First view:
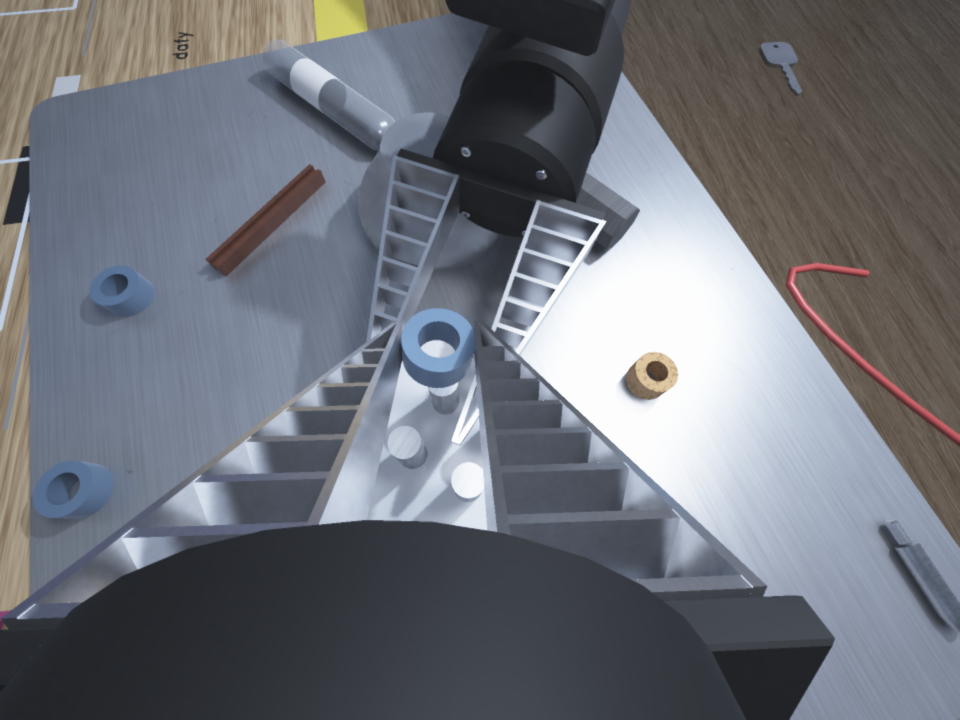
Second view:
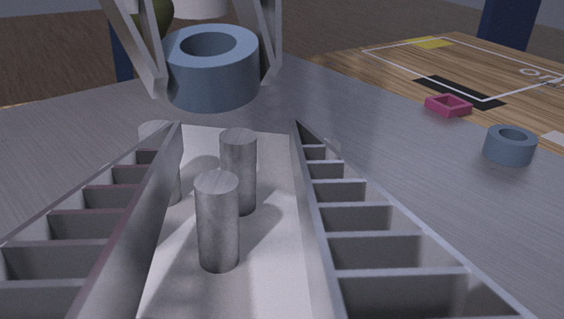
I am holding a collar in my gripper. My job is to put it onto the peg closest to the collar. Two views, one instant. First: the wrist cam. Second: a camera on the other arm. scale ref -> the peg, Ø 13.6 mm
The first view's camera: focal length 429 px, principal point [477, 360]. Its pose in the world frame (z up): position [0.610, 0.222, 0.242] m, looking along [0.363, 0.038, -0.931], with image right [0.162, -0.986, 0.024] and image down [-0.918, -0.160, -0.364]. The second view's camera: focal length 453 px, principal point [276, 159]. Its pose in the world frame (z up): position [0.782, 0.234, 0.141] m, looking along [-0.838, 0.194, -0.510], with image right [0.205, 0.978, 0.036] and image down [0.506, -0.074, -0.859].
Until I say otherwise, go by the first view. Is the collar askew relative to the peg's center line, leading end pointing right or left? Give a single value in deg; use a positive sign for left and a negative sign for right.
+7
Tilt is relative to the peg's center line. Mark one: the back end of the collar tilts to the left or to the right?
right
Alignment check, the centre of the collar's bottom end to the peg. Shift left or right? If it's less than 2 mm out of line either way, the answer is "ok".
ok
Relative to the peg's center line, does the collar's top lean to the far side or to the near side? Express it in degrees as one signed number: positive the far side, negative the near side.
+6
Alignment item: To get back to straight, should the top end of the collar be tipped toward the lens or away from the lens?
The top end should be tipped 6° toward the lens.
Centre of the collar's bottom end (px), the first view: [437, 357]
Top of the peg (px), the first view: [442, 381]
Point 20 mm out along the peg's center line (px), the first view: [439, 364]
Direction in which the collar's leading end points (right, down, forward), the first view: [-0.13, 0.47, 0.87]
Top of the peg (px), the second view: [216, 181]
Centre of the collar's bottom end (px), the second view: [213, 88]
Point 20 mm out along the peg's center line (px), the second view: [214, 121]
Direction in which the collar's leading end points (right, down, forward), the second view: [0.02, 0.77, 0.64]
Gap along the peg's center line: 29.7 mm
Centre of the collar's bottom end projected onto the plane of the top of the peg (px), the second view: [217, 180]
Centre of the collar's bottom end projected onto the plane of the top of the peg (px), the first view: [441, 382]
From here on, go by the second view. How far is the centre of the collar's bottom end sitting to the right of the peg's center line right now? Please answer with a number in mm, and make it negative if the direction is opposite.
+0.3
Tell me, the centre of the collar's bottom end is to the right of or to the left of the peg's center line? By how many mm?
0.3 mm right
